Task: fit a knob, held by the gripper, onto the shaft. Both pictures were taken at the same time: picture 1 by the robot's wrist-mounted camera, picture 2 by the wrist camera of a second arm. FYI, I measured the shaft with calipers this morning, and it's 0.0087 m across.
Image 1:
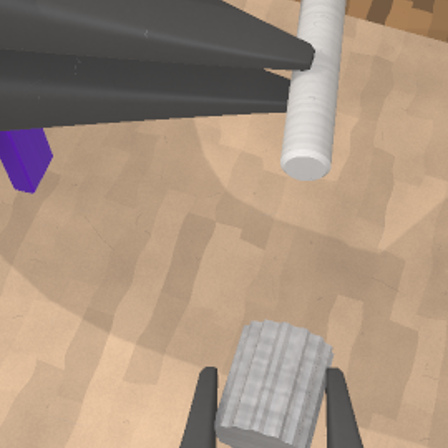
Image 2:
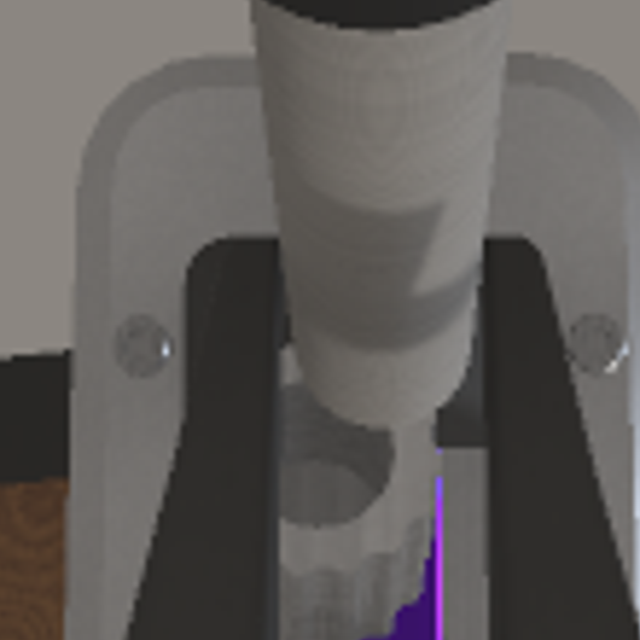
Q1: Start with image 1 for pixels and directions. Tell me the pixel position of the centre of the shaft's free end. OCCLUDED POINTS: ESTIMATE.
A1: (305, 169)
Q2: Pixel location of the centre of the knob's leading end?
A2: (288, 341)
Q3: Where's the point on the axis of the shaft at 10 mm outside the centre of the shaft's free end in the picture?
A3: (299, 218)
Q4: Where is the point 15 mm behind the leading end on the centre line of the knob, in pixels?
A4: (261, 434)
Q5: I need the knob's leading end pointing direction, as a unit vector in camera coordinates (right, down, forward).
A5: [0.27, -0.84, 0.47]
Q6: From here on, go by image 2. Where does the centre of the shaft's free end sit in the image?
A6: (382, 341)
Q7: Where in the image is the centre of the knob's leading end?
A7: (317, 452)
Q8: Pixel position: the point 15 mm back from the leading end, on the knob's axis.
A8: (314, 535)
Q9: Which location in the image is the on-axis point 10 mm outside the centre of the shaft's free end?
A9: (382, 383)
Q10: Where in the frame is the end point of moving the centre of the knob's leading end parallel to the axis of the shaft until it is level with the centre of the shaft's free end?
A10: (305, 337)
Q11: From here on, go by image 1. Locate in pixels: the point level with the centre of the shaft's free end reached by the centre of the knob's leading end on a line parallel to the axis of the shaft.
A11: (305, 181)
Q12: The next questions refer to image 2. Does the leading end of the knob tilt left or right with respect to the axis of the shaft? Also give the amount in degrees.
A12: Right, 2 degrees
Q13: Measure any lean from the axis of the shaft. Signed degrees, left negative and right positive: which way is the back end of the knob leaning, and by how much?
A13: -2°
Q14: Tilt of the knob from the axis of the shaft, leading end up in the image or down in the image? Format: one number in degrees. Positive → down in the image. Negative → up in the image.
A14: -9
